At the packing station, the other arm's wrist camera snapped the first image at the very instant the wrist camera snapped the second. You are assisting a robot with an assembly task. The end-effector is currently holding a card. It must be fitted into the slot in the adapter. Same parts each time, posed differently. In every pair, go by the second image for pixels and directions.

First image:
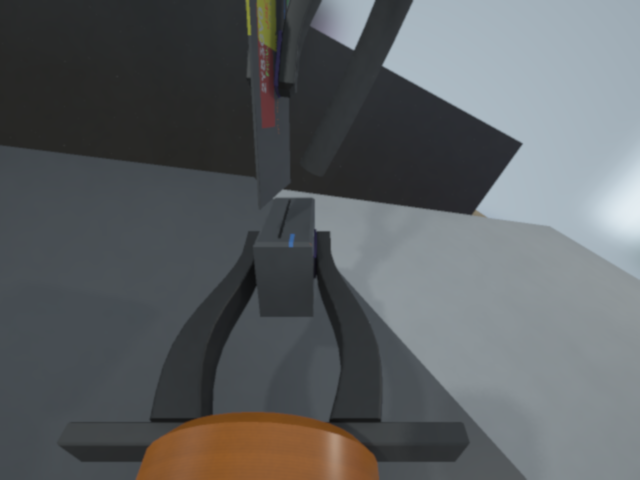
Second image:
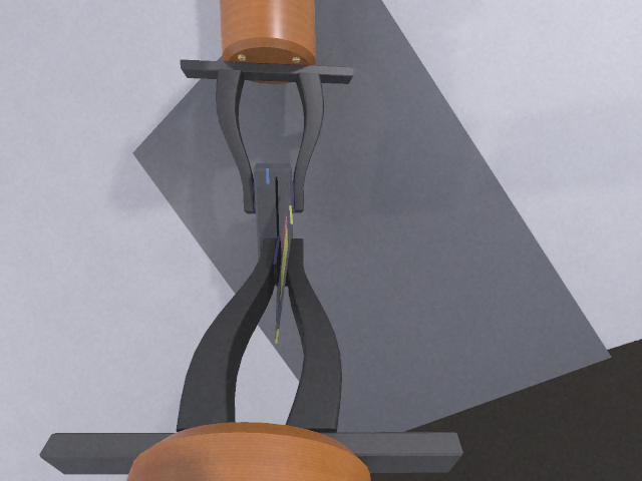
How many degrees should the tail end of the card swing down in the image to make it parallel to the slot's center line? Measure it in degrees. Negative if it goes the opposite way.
-3
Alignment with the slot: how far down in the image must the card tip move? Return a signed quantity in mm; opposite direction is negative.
1
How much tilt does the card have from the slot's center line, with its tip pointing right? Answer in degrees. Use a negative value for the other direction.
1
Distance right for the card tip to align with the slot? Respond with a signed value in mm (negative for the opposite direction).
-3
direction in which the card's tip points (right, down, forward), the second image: [-0.11, -0.39, 0.91]

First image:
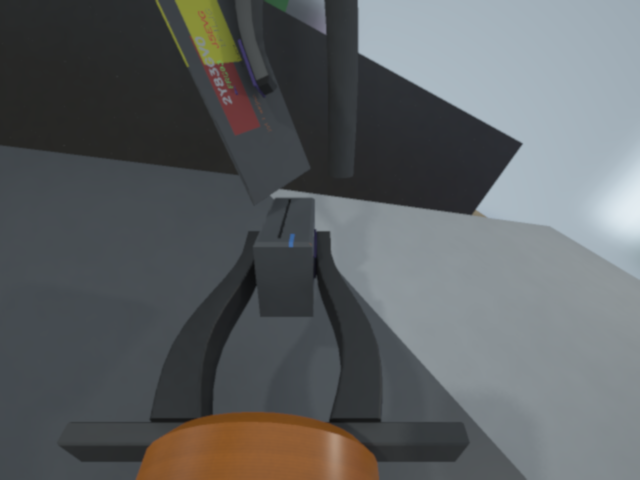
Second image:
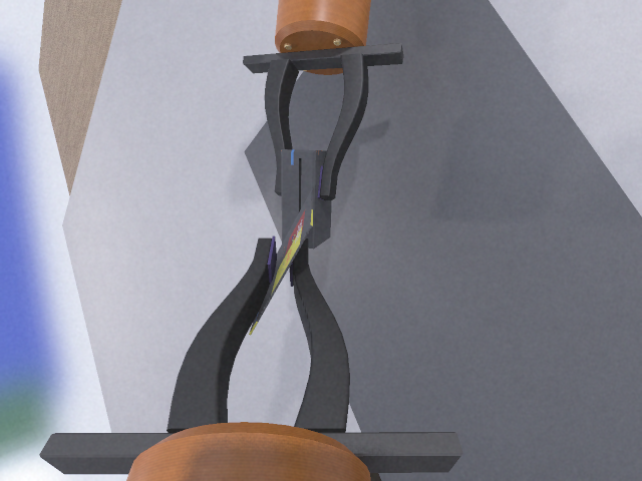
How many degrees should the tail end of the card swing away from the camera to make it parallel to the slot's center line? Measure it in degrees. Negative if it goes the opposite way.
18
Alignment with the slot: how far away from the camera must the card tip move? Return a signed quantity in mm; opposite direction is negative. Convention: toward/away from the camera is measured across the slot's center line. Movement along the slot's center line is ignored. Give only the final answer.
-5
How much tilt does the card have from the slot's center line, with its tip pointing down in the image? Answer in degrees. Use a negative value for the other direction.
-11
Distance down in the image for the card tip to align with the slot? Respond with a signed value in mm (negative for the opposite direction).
-13
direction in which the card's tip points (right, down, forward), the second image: [-0.02, -0.34, 0.94]

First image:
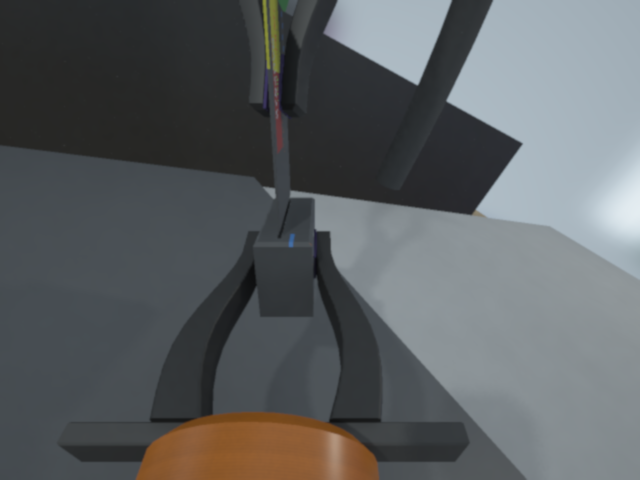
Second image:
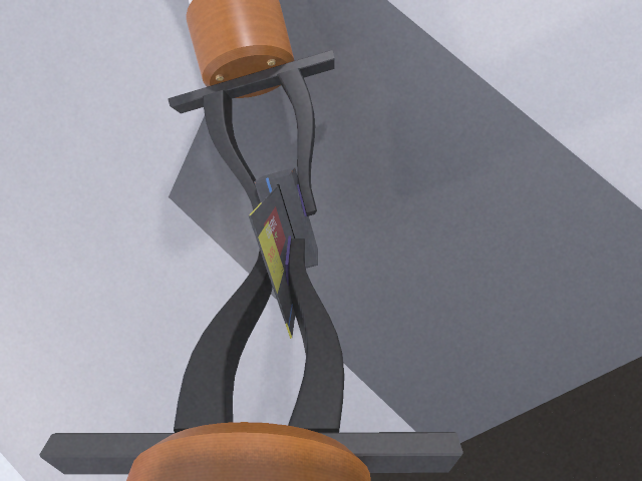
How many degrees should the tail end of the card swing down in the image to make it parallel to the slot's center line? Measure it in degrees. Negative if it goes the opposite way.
0
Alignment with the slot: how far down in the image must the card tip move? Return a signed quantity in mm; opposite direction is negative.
0
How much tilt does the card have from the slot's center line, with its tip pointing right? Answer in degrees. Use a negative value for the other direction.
0
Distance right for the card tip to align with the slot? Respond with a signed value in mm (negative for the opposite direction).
0
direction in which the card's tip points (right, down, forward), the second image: [-0.01, -0.32, 0.95]

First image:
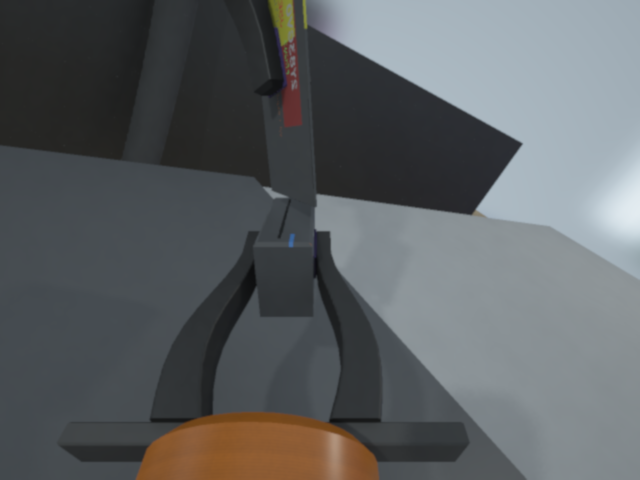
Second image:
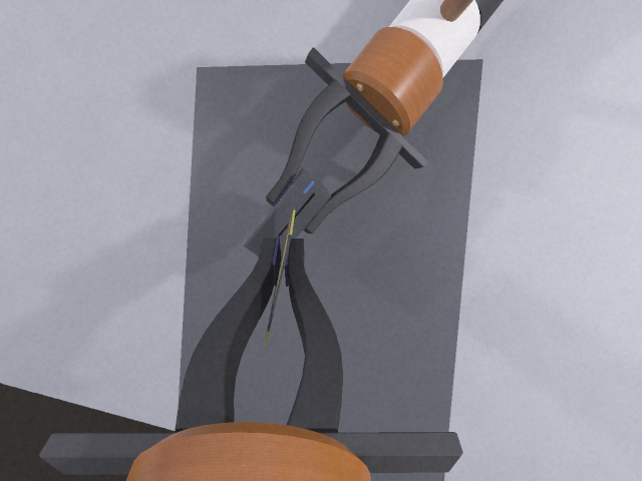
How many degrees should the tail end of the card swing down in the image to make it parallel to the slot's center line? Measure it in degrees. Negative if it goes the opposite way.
-7
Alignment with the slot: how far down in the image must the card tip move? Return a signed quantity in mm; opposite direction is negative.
8
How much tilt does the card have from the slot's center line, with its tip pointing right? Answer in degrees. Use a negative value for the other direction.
2
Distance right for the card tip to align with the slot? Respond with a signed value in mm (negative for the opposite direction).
-2
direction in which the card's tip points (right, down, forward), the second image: [-0.02, -0.45, 0.89]
